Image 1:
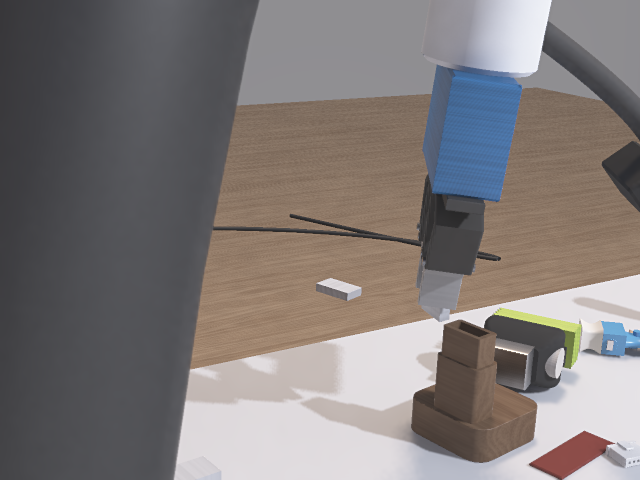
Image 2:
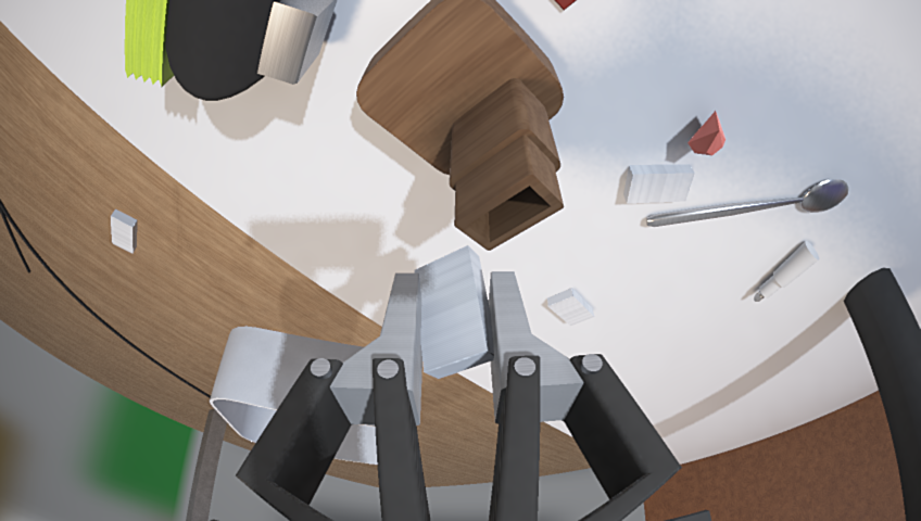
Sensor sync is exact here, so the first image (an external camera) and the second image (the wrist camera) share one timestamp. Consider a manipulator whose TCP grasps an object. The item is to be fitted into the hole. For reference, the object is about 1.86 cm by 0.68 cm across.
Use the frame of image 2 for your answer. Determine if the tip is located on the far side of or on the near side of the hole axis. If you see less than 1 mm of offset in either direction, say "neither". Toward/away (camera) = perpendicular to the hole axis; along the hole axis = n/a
far side
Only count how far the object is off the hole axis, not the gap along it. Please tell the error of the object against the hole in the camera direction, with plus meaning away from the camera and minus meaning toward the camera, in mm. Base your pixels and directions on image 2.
+18 mm
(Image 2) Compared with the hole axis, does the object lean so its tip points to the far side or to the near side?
near side
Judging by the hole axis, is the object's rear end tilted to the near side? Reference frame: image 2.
no
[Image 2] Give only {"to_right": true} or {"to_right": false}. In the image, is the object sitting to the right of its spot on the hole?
{"to_right": false}
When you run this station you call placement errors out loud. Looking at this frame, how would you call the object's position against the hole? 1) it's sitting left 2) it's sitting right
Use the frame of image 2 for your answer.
1
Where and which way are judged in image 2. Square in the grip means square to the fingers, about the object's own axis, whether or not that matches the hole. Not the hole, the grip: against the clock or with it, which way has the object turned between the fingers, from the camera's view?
against
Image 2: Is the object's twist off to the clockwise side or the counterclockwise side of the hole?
clockwise
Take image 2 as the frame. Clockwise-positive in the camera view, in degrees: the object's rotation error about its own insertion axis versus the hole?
13°
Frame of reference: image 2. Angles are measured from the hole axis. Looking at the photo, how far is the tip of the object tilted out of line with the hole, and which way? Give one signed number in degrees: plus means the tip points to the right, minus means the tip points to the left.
-8°
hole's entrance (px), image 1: (469, 329)
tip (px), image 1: (435, 314)
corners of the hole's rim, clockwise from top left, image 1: (449, 325), (460, 321), (490, 333), (478, 337)
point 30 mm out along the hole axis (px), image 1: (474, 278)
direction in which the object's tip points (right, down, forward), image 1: [0.01, 0.91, 0.42]
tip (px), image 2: (446, 262)
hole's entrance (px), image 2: (508, 215)
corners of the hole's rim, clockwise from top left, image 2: (466, 225), (529, 185), (551, 206), (489, 242)
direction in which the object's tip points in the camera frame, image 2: [-0.14, -0.79, 0.59]
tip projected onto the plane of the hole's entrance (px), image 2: (446, 258)
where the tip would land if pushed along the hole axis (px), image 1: (435, 316)
